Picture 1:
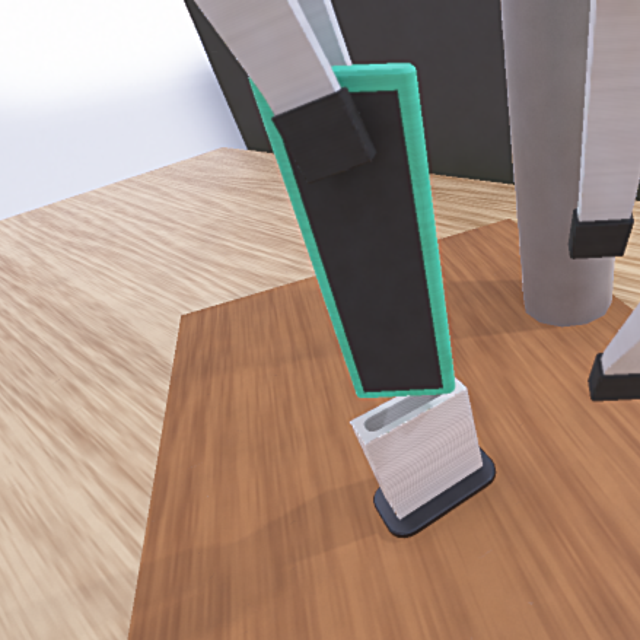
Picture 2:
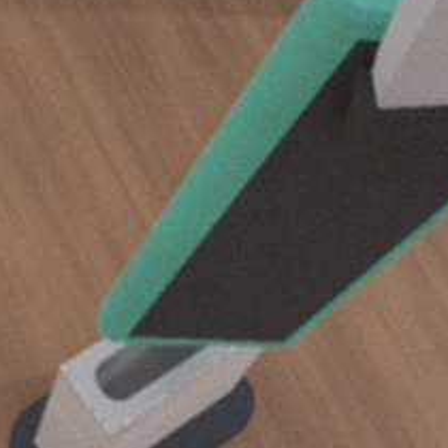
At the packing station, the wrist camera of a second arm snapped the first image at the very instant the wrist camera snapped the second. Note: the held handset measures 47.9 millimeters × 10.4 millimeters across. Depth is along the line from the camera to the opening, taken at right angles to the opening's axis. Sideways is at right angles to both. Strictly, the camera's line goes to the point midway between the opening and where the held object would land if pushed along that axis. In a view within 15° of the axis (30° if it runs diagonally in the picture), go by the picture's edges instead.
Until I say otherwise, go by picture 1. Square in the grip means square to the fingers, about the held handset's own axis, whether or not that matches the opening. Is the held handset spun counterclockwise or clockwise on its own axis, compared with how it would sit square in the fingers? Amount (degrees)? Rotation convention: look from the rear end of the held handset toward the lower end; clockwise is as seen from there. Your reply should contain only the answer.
1.4° counterclockwise
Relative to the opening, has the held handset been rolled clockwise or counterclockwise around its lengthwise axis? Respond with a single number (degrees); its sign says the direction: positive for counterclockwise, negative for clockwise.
-33.4
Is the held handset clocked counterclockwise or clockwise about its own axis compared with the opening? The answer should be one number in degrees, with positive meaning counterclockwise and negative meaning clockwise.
-33.4
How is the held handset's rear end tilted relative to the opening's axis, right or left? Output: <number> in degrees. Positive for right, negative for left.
+3.5
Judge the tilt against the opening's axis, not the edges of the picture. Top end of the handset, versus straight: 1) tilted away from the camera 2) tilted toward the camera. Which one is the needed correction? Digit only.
1
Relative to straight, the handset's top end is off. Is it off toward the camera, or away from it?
toward
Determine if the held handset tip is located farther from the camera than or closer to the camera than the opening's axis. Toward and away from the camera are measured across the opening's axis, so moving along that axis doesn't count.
Closer
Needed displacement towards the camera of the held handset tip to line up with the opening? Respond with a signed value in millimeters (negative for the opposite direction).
-1.8
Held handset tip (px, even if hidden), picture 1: (406, 390)
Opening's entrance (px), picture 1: (409, 404)
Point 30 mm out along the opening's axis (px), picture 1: (394, 358)
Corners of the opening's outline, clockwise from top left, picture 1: (361, 421), (444, 377), (455, 387), (369, 434)
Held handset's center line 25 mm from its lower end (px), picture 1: (397, 351)
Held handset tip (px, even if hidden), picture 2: (197, 325)
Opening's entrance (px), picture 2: (181, 336)
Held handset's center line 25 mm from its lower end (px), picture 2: (232, 287)
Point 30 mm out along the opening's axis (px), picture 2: (209, 287)
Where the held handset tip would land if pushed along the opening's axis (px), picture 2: (187, 341)
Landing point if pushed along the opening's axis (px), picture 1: (411, 406)
